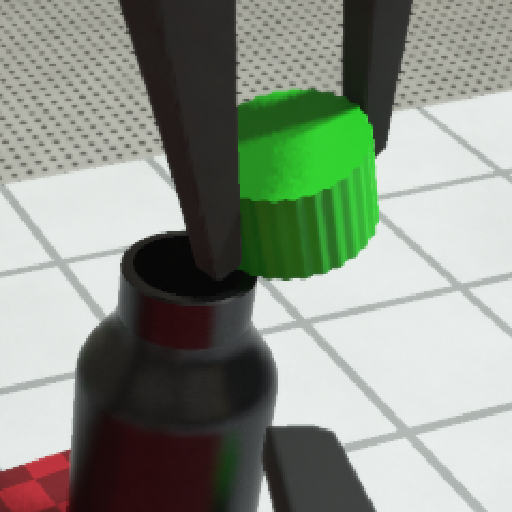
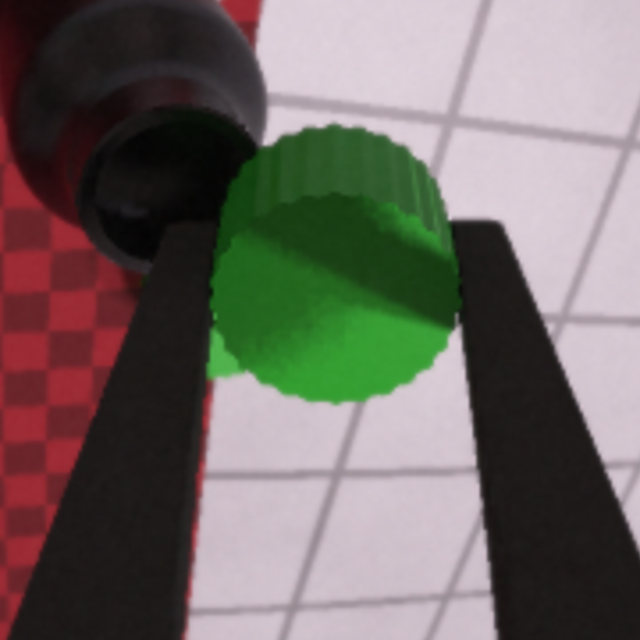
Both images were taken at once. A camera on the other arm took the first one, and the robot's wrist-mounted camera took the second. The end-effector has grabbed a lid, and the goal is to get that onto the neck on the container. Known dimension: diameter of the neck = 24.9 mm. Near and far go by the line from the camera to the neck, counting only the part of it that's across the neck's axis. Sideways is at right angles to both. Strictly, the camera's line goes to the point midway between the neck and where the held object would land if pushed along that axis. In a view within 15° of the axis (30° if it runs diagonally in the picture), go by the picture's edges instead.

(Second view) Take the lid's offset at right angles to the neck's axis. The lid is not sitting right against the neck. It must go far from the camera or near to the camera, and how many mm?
Near to the camera, by 13.4 mm.

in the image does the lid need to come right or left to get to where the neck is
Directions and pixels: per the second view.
left

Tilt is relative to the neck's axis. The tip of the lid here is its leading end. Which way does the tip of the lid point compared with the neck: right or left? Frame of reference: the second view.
Right

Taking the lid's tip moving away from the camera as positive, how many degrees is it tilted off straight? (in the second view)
8.7°

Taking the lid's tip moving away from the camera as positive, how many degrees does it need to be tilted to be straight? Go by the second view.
-8.7°
